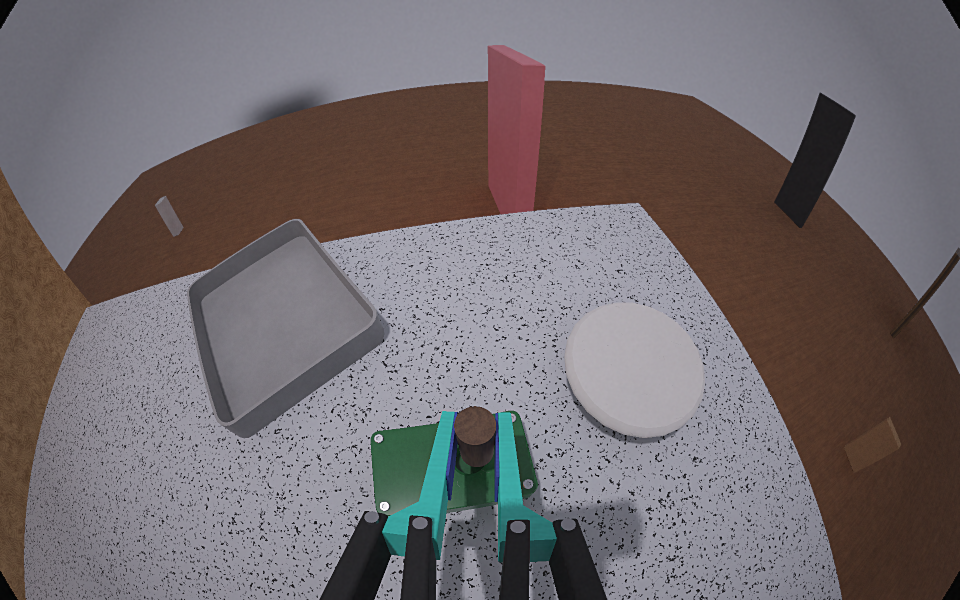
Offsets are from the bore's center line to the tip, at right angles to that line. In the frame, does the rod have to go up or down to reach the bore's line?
It has to go up in the frame.

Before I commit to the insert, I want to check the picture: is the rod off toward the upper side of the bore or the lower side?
It's off toward the lower side in the picture.

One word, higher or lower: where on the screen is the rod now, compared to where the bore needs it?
lower

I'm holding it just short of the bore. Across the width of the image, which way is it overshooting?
To the right.

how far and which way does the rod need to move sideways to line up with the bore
4 mm left

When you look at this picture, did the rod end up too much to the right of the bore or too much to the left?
right
